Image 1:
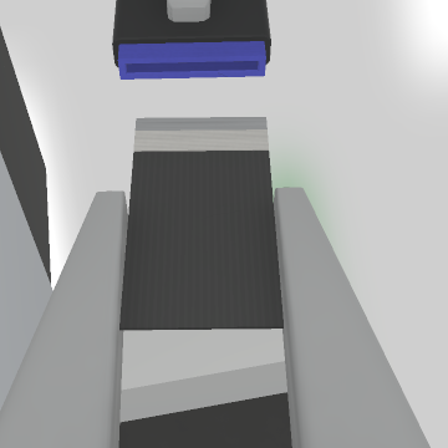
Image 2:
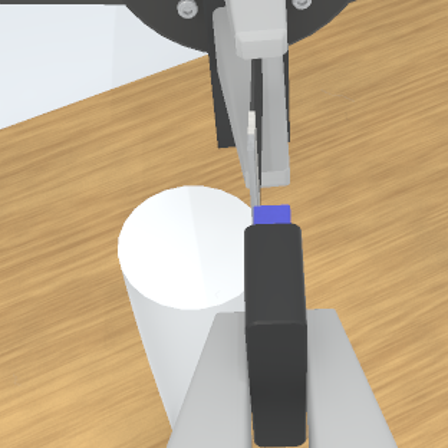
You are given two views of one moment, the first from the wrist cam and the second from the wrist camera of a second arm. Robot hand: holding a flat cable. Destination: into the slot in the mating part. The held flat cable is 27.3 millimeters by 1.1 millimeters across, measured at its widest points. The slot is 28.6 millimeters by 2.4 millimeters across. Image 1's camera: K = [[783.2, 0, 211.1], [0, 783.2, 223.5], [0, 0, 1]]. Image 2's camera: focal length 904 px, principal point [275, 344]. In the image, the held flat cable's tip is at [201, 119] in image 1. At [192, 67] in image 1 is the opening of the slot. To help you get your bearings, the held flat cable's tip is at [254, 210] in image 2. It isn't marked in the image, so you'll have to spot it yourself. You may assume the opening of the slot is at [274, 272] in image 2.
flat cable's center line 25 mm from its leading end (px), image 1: [201, 206]
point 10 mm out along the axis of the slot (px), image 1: [192, 98]
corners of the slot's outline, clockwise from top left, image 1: [126, 64], [258, 61], [257, 70], [127, 73]
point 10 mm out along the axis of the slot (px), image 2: [272, 229]
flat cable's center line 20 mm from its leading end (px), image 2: [256, 135]
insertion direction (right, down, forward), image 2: [0.03, 0.81, -0.59]
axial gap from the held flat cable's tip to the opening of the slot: 13.1 mm
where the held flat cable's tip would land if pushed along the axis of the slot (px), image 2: [255, 266]
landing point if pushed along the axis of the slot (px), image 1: [200, 78]
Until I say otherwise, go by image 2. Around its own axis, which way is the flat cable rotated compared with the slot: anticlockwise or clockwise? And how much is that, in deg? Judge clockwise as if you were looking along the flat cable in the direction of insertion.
0 degrees
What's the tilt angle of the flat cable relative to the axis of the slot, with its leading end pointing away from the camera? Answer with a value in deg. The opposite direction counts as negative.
-1
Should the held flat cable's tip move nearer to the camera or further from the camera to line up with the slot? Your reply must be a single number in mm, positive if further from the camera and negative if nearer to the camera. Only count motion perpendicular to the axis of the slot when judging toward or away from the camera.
+1.6
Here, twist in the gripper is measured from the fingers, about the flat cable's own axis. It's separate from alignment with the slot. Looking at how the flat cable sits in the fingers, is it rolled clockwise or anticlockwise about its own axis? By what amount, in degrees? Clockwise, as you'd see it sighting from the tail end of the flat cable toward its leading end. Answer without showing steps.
0 degrees
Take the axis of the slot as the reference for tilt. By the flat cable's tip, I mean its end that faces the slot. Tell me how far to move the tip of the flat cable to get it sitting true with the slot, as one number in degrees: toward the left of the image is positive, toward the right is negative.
-2°
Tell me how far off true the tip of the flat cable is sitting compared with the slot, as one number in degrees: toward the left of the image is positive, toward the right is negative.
2°
